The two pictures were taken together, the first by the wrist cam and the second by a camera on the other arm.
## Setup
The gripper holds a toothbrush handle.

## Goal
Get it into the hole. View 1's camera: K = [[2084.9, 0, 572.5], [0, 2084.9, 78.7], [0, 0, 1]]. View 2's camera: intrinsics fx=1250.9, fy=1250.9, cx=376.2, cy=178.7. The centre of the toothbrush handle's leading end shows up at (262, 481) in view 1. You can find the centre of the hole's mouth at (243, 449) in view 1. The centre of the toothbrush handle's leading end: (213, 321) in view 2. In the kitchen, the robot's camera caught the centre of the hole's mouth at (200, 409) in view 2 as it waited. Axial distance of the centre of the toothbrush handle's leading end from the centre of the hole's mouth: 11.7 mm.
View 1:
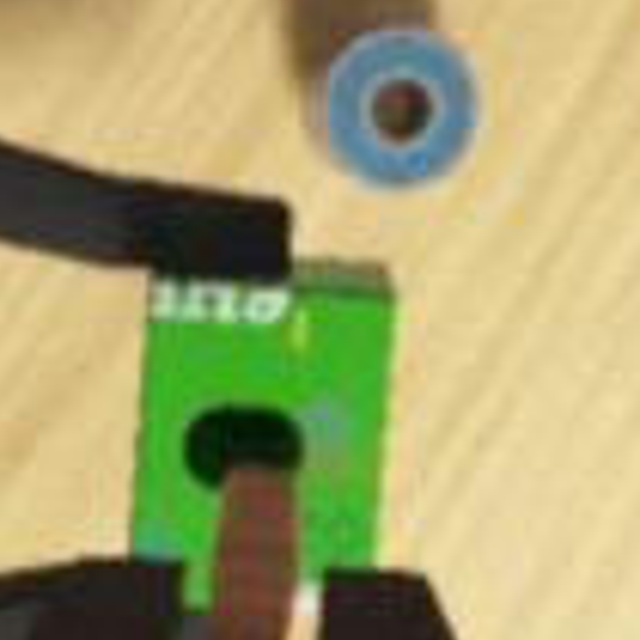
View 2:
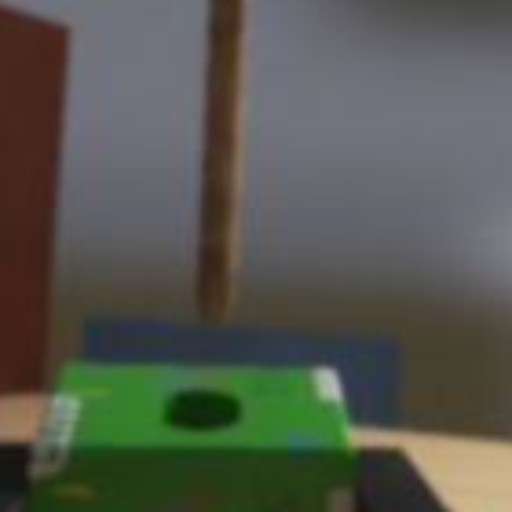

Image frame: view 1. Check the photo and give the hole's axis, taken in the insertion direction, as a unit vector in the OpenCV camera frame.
[-0.13, -0.03, 0.99]
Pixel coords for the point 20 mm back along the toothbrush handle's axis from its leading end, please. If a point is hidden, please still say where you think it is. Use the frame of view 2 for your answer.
(220, 179)
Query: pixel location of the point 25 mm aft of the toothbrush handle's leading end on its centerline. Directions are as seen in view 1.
(258, 532)
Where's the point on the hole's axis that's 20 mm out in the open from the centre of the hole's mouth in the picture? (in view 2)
(206, 268)
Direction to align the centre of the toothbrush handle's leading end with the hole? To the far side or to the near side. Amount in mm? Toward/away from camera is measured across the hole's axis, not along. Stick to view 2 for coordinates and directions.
3 mm to the near side
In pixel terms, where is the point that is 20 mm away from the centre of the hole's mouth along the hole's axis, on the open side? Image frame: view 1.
(238, 484)
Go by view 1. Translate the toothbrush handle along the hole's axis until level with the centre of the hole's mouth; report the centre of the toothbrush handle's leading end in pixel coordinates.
(264, 461)
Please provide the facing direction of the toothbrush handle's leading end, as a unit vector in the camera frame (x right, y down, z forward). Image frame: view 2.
[-0.07, 0.98, 0.18]
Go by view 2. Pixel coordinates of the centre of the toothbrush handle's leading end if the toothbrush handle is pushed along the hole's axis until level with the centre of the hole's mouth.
(210, 402)
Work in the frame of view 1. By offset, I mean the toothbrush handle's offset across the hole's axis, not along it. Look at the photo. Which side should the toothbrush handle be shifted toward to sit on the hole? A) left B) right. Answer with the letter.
A
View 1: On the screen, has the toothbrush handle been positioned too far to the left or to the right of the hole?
It has been positioned too far to the right.
